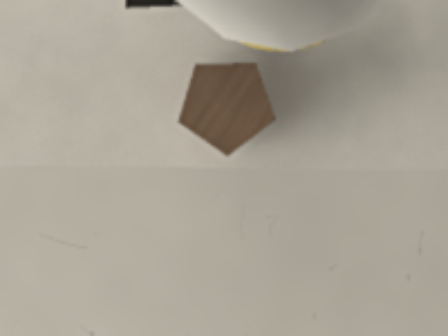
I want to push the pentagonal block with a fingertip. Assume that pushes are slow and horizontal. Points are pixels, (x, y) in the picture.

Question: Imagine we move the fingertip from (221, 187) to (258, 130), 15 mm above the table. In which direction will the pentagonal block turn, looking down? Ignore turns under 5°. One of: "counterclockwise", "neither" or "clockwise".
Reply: counterclockwise
